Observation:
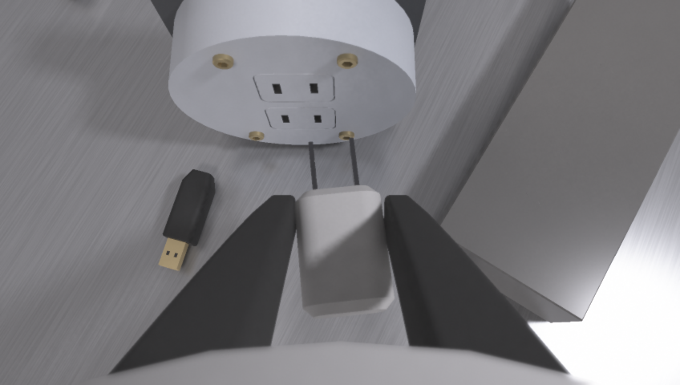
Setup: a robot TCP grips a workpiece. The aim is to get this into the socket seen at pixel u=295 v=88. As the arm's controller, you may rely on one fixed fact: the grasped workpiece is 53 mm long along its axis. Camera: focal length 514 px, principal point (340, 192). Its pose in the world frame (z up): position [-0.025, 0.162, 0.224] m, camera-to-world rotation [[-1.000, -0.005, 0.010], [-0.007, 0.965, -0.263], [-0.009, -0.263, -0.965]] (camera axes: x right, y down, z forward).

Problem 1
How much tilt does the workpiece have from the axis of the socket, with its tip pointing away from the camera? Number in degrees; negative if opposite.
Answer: 4
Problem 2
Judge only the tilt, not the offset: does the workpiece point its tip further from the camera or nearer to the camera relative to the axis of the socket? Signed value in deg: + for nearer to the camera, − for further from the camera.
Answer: -4
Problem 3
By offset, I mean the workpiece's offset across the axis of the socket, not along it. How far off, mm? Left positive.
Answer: -11.9 mm
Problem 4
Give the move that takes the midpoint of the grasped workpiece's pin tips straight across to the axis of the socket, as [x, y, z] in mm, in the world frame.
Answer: [12.5, 0.1, -8.3]
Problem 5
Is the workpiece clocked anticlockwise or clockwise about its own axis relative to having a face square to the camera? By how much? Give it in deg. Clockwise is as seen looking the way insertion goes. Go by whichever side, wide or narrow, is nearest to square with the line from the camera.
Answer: clockwise, 2°
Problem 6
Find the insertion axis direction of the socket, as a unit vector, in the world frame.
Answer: [0.01, -1.00, 0.00]
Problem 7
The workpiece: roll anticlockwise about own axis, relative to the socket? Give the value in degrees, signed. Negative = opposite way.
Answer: -1
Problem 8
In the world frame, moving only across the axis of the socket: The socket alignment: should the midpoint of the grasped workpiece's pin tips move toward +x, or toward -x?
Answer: +x
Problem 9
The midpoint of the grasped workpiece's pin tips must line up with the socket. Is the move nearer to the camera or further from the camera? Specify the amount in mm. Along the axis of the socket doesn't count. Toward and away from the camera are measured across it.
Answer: further, 9.1 mm
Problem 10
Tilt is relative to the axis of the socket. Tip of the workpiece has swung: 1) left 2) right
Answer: 1
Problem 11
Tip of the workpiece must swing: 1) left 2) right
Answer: 2
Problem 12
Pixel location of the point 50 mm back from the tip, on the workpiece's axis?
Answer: (348, 302)
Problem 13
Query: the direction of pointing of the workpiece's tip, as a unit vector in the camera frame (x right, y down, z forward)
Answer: [-0.11, -0.94, 0.32]
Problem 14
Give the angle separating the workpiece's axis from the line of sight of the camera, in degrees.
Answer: 66°
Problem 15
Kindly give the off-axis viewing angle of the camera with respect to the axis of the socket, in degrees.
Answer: 63°
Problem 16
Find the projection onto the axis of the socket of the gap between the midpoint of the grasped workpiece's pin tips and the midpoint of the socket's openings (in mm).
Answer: 23.1 mm
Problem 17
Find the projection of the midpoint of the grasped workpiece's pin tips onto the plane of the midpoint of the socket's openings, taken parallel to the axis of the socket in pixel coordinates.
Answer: (331, 76)
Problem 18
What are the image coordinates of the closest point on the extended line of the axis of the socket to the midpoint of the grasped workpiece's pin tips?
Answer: (294, 152)
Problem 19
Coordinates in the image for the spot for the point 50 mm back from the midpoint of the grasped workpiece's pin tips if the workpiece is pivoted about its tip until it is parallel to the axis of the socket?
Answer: (330, 304)
